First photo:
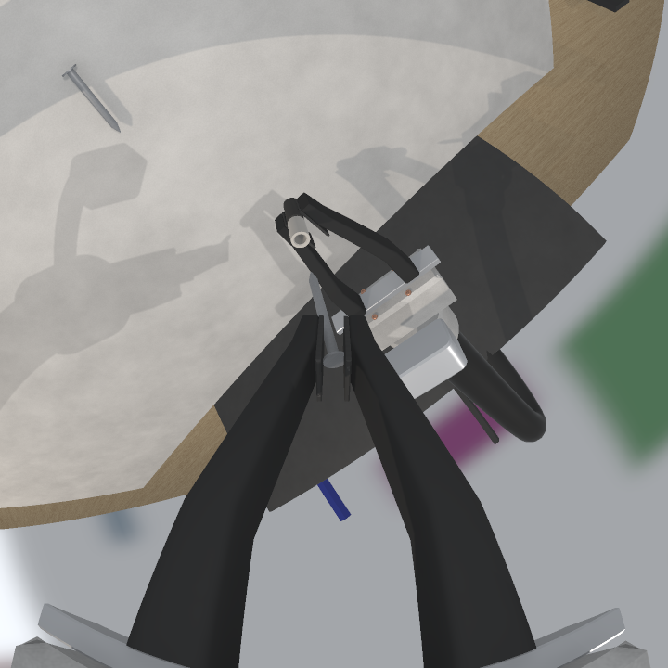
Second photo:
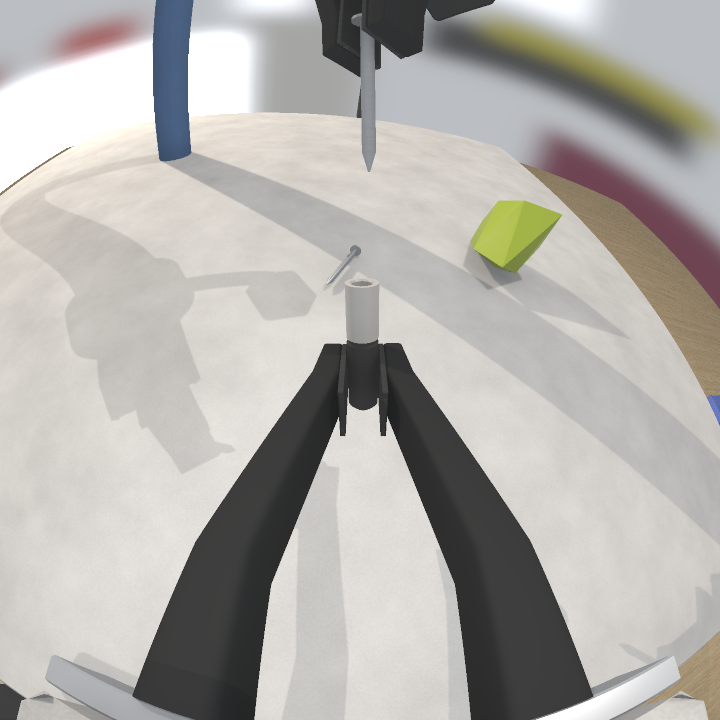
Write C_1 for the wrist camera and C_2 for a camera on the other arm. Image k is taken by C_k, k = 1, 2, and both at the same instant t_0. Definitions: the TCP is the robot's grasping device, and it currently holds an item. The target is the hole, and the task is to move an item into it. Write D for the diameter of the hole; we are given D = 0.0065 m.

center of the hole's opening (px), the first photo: (300, 239)
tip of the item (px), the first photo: (310, 272)
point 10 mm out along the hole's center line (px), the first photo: (303, 250)
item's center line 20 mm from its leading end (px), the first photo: (319, 302)
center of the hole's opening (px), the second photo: (361, 282)
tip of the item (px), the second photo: (369, 171)
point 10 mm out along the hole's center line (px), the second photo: (361, 250)
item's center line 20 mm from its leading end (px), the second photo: (368, 106)
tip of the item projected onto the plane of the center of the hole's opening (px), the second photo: (369, 280)
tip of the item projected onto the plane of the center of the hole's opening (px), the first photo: (300, 234)
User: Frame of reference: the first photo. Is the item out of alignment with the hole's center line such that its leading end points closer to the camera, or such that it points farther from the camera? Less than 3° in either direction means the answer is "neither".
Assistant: neither
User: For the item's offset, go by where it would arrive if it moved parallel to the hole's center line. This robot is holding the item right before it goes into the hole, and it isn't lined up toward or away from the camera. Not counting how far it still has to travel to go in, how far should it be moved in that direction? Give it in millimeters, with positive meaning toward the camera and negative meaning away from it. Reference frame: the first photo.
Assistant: -3.4 mm
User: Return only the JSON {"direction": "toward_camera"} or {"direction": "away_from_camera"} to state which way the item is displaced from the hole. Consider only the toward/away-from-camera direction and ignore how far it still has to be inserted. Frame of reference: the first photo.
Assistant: {"direction": "toward_camera"}
